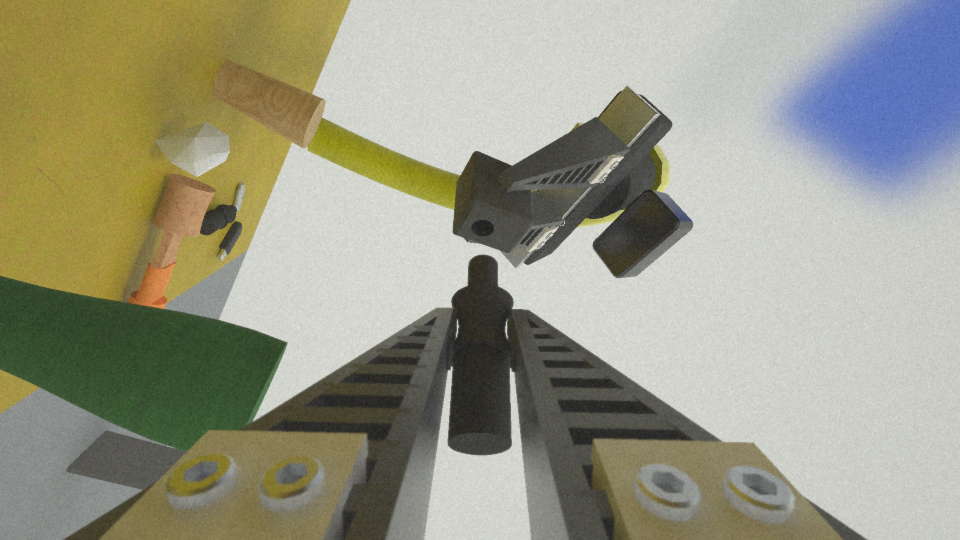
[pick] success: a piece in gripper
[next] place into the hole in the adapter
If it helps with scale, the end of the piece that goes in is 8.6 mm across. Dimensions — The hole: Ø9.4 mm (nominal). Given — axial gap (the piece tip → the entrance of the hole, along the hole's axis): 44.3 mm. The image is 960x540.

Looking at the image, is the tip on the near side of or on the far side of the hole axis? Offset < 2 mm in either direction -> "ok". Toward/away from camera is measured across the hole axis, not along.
near side

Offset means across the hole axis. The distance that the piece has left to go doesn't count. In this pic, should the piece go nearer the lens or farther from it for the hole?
Farther

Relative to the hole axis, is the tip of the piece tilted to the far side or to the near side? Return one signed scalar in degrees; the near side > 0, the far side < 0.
0

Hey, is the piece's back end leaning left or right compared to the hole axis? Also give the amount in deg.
0 degrees

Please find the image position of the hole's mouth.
(482, 228)

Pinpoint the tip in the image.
(483, 264)

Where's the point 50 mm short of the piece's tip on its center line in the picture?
(479, 438)

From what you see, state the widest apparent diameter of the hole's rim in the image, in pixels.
23 px

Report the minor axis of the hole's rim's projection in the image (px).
17 px

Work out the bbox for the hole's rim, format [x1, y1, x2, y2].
[471, 219, 494, 236]

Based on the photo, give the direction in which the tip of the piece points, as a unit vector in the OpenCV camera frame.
[0.02, -0.76, 0.65]

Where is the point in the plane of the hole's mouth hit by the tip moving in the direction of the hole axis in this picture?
(485, 170)
